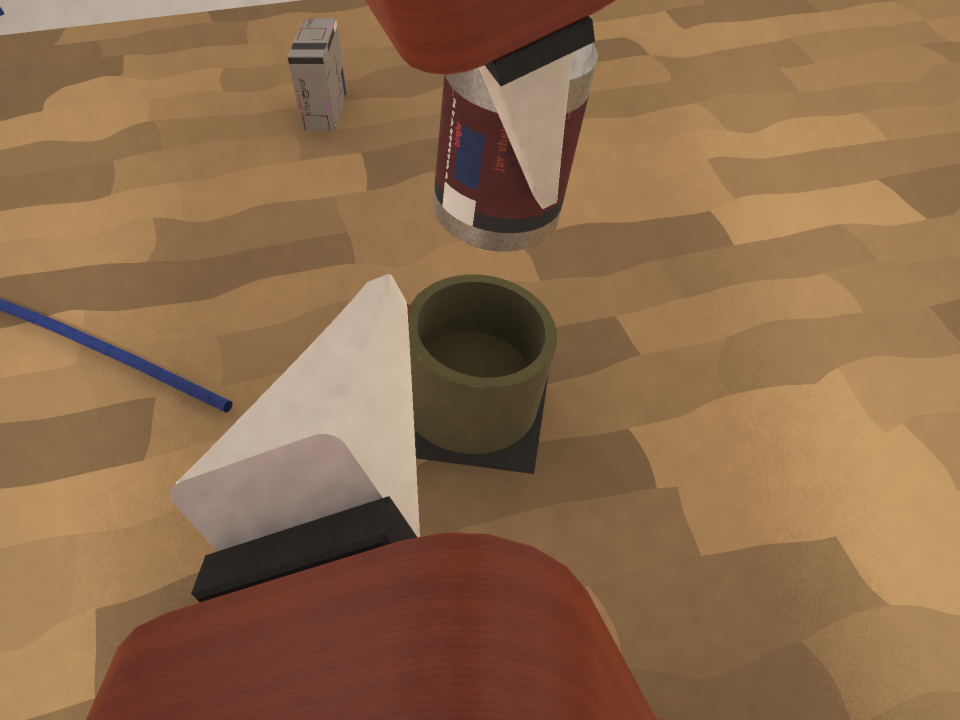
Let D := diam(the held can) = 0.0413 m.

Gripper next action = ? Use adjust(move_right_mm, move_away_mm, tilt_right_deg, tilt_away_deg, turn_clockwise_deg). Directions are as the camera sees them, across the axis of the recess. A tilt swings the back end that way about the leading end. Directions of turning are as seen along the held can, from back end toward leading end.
adjust(2.2, -0.3, 0, -1, 0)
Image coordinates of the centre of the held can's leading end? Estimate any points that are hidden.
(495, 214)
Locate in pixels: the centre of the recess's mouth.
(481, 327)
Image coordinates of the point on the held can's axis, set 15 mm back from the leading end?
(501, 176)
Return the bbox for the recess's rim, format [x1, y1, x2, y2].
[417, 282, 545, 377]
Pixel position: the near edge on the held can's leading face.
(488, 250)
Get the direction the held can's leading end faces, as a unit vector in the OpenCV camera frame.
[-0.12, 0.67, 0.74]
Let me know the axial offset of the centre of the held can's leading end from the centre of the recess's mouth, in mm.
53.9
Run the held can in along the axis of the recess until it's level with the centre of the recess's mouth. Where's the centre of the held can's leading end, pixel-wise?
(476, 325)
